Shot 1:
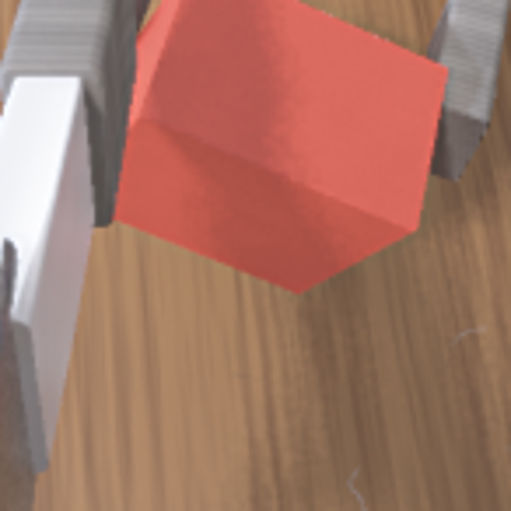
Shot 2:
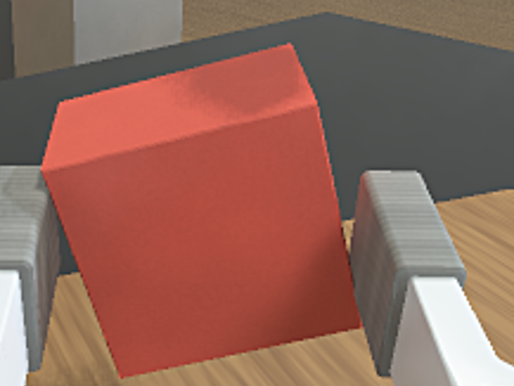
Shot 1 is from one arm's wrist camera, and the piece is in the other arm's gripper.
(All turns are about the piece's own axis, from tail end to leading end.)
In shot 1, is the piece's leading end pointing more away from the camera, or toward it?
Toward

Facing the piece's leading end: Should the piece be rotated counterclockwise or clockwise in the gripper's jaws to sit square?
Counterclockwise
